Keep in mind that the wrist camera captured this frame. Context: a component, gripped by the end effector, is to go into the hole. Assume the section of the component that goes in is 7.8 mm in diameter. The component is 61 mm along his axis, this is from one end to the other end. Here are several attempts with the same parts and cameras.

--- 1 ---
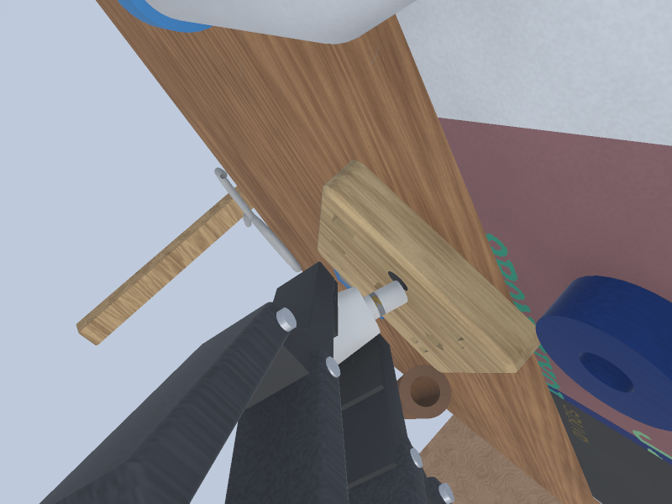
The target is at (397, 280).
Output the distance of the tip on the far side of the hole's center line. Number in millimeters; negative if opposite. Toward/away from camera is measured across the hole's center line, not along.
+1

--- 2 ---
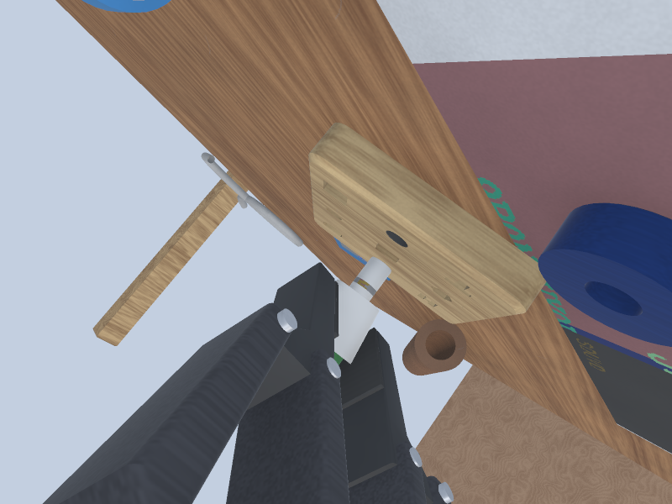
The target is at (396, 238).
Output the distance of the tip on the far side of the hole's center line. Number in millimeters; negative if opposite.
+3

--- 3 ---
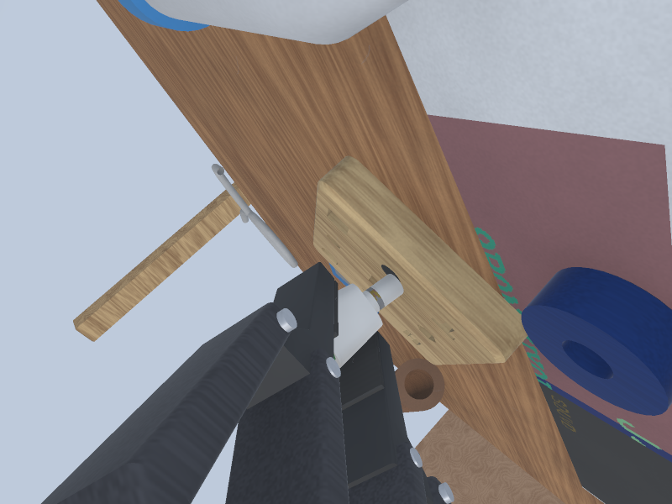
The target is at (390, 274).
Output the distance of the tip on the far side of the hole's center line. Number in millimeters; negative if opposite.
+1

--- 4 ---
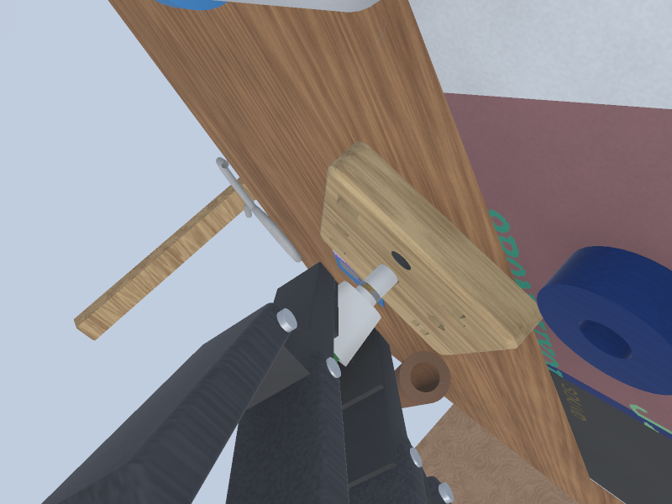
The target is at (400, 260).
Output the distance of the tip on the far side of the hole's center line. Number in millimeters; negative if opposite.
0

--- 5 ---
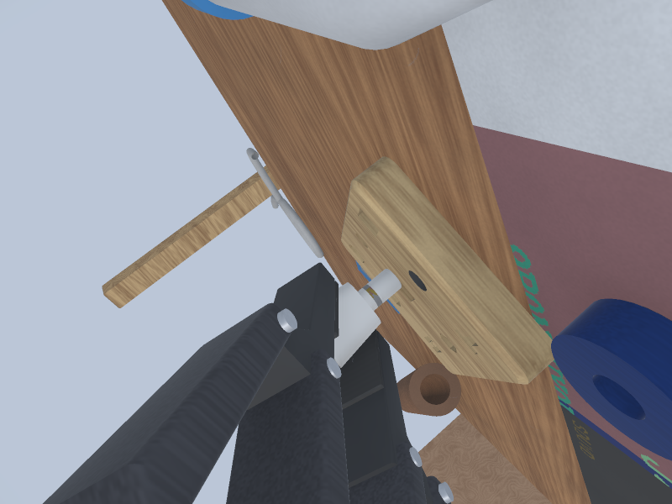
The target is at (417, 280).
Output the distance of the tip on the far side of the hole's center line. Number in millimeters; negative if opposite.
+1

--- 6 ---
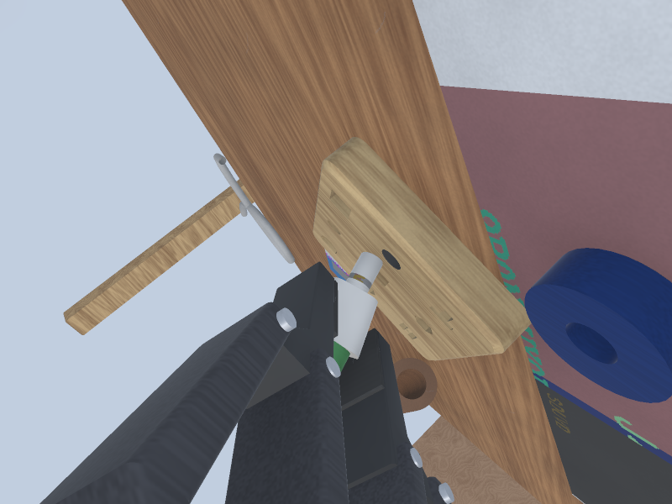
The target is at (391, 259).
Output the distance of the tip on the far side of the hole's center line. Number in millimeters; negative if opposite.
+3

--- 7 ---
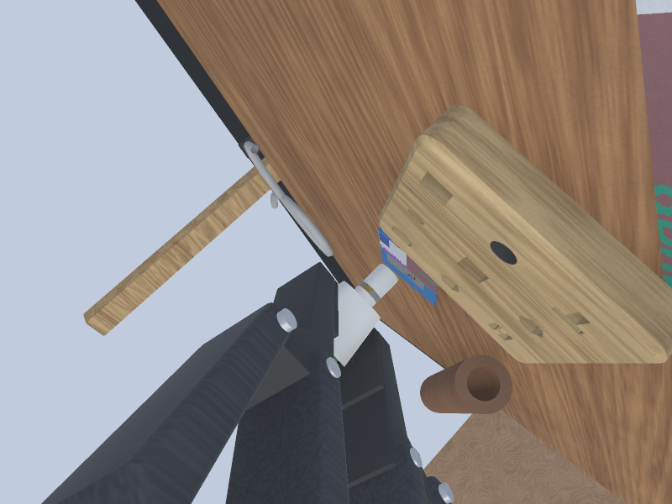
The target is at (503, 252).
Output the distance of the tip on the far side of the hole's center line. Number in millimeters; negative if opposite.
+27

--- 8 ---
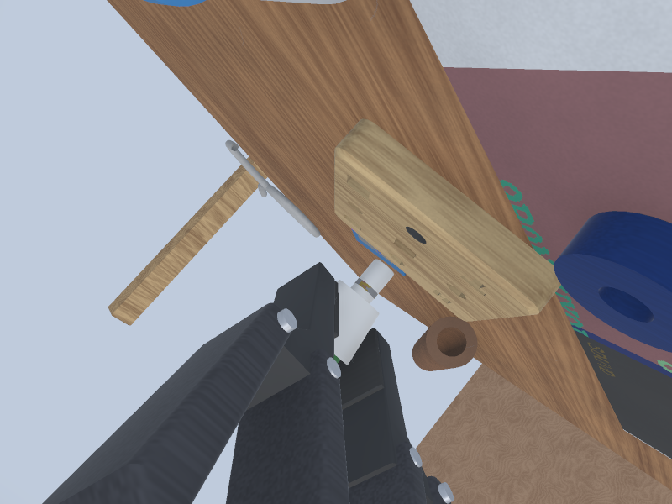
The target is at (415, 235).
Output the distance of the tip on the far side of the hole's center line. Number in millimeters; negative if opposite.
-1
